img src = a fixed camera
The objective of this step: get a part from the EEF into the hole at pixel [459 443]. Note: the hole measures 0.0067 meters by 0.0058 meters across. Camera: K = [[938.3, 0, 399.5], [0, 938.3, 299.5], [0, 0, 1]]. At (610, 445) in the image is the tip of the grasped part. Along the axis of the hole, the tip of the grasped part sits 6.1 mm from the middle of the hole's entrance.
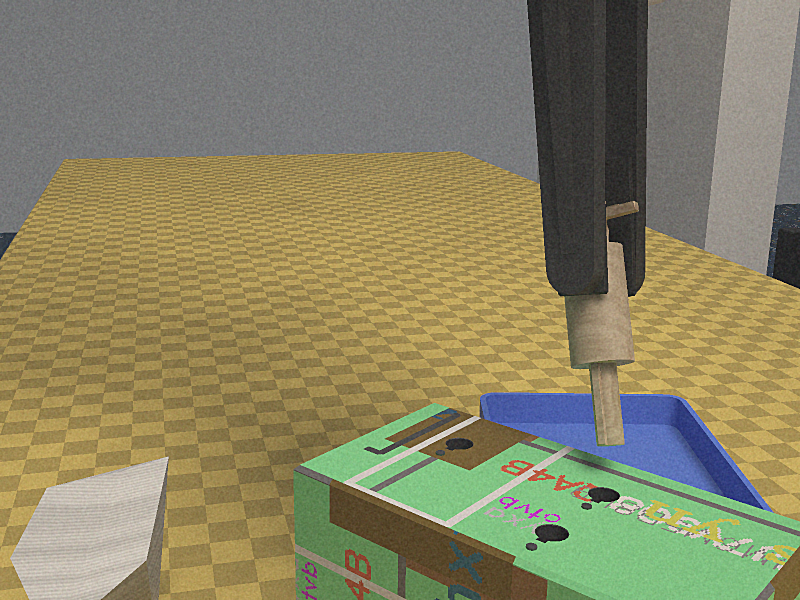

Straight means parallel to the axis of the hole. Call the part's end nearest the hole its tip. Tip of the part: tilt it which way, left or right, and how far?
8° to the left
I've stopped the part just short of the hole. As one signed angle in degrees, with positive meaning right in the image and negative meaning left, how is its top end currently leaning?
-8°
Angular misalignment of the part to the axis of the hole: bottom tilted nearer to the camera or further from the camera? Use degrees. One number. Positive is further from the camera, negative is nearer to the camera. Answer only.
-28
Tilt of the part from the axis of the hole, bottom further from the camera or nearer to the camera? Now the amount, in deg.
28° nearer
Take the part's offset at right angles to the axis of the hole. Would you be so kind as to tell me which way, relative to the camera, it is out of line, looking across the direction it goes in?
Toward the camera
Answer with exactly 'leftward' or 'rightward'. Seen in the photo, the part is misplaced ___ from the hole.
rightward
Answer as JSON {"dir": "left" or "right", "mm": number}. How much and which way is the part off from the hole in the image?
{"dir": "right", "mm": 31.1}
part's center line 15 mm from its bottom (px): (603, 371)
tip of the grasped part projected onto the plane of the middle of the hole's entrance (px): (608, 473)
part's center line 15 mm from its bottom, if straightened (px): (616, 375)
